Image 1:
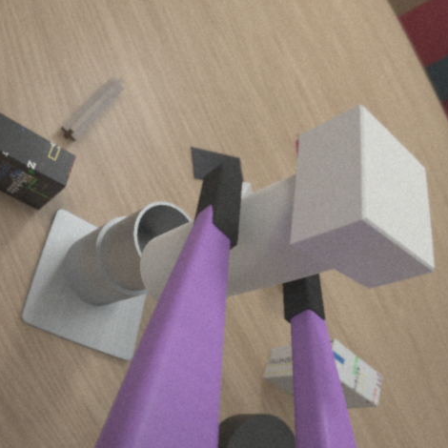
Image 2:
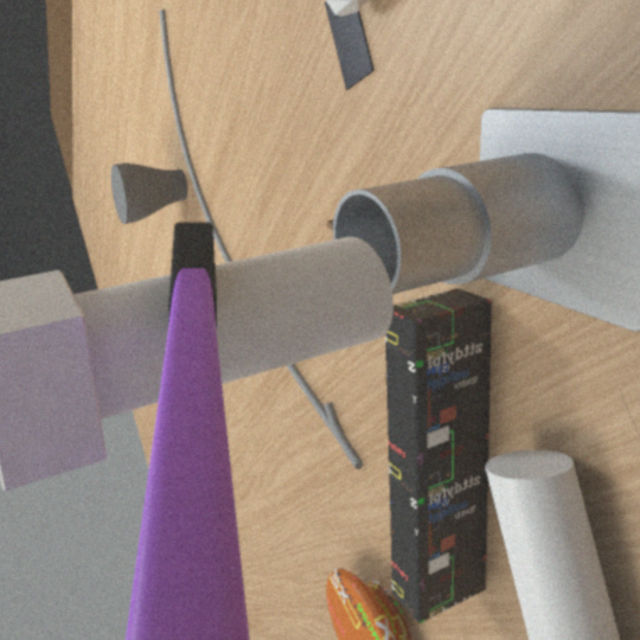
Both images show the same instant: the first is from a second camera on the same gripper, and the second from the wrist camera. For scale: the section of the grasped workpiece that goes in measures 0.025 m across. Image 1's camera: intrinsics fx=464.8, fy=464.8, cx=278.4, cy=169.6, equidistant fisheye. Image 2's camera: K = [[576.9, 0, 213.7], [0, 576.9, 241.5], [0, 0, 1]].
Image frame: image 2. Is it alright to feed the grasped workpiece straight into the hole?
No. Shift the grasped workpiece 10.6 mm toward the top of the picture and 14.7 mm further from the camera. Then slide it straight in.

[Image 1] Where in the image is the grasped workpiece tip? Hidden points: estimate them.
(172, 271)

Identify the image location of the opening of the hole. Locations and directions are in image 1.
(168, 239)

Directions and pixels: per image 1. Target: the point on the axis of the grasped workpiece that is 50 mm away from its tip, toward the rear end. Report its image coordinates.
(284, 232)

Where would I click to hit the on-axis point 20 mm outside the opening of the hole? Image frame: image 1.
(201, 225)

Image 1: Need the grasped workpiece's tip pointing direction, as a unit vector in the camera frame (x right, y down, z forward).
[-0.73, 0.35, 0.59]

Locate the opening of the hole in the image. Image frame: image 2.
(364, 244)

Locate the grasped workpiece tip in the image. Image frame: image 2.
(358, 288)

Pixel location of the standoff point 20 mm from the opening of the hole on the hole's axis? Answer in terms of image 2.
(300, 258)

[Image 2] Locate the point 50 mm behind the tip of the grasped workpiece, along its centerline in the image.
(158, 338)

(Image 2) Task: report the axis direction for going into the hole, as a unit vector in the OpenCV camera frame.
[0.92, -0.18, 0.34]

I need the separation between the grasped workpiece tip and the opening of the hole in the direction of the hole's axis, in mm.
14.5 mm

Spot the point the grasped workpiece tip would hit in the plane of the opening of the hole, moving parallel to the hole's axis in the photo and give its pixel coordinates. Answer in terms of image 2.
(408, 276)

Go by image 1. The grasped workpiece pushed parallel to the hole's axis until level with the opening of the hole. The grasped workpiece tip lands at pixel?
(149, 278)

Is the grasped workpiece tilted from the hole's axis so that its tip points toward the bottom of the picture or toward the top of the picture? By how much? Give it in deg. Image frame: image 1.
0°
